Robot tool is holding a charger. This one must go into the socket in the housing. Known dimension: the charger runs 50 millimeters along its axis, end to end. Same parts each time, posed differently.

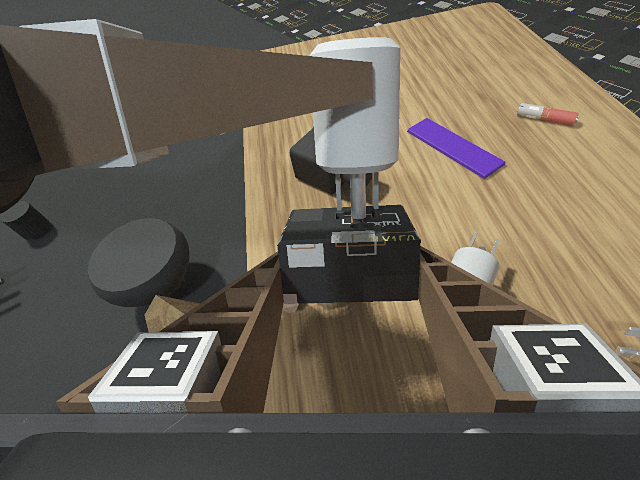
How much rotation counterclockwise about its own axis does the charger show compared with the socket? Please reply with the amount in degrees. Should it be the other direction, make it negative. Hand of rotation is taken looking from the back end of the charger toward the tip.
0
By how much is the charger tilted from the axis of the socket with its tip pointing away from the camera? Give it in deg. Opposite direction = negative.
0
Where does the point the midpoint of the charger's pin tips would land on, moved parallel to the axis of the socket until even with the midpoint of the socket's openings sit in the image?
x=358, y=219

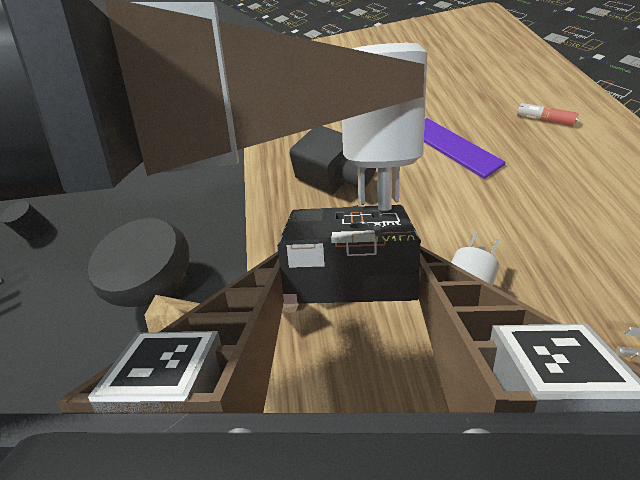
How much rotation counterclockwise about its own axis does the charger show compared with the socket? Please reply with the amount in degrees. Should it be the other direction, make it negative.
6
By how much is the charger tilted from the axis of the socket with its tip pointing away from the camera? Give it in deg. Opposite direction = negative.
-1
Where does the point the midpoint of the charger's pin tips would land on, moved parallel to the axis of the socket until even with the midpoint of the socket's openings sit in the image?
x=381, y=209

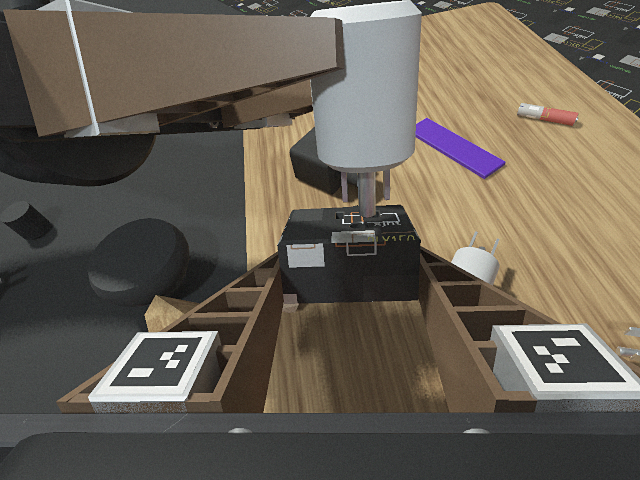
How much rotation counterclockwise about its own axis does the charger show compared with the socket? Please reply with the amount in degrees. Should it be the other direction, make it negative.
-1
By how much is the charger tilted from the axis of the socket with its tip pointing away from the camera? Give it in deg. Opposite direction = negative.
11
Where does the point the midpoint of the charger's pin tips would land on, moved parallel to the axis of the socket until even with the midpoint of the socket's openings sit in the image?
x=366, y=231

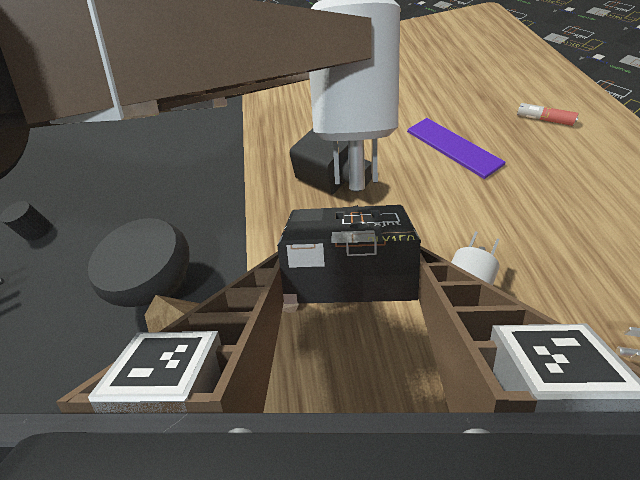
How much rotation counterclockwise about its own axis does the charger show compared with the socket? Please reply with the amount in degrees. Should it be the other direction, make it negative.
0
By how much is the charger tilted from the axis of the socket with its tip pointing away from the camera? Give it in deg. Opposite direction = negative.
0
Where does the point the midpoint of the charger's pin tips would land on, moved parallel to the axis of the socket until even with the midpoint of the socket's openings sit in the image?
x=357, y=219

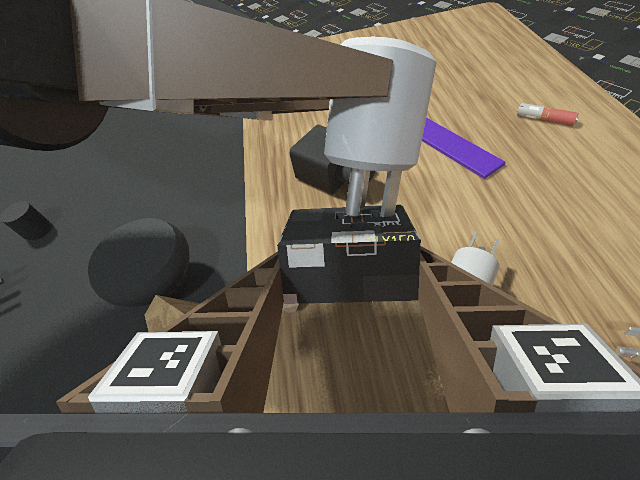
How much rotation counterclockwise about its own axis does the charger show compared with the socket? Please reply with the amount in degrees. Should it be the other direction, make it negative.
-41
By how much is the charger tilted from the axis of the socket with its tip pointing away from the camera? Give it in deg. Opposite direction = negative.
-5
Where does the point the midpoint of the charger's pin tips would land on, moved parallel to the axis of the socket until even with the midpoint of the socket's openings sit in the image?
x=363, y=219

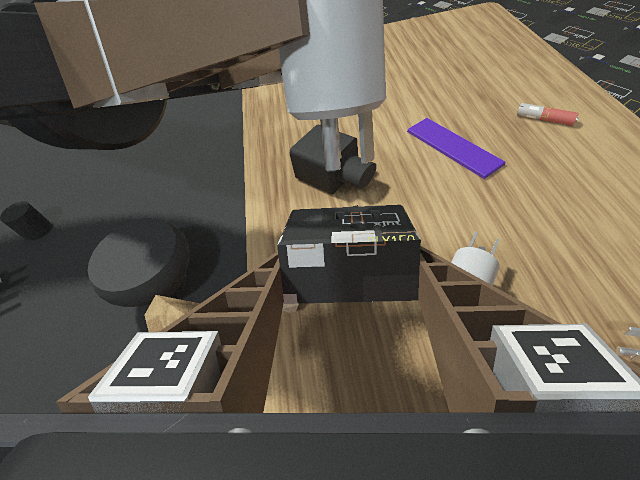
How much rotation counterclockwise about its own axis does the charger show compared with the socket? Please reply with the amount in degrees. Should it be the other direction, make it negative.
-31
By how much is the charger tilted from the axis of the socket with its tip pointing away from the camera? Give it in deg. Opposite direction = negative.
3
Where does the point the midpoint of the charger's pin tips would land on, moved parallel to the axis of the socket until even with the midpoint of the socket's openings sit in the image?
x=345, y=220

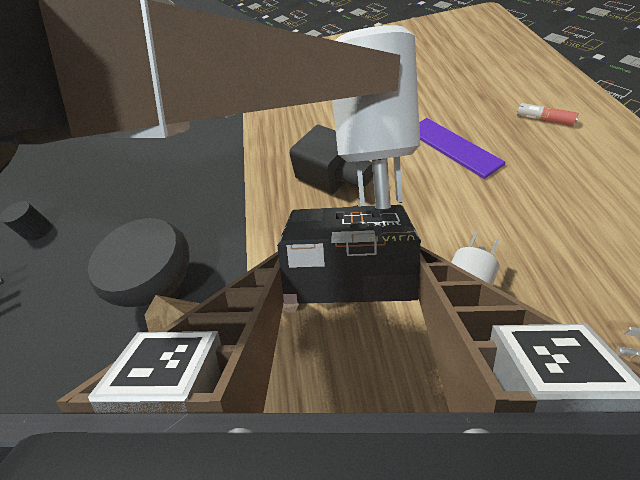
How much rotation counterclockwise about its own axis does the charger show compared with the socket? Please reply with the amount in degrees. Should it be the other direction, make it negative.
-1
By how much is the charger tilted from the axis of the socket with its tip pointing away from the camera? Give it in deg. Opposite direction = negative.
-8
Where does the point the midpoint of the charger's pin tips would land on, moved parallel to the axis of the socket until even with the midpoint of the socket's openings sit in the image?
x=382, y=218

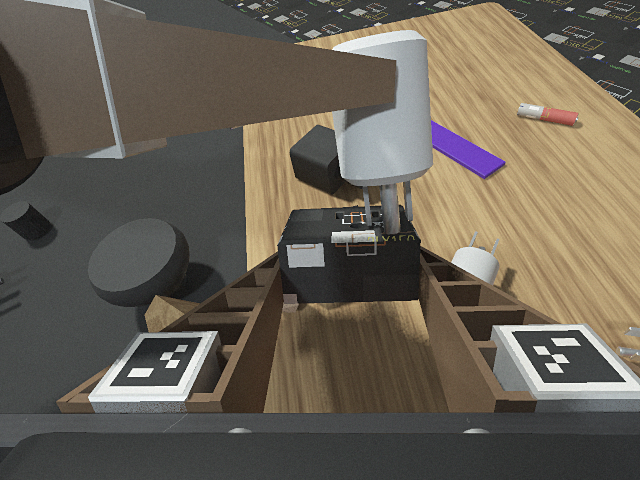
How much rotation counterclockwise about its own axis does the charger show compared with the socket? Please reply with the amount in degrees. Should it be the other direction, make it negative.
-2
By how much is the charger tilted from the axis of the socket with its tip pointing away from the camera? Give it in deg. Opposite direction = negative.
-1
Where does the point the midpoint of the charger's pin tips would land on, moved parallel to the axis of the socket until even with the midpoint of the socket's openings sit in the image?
x=390, y=230
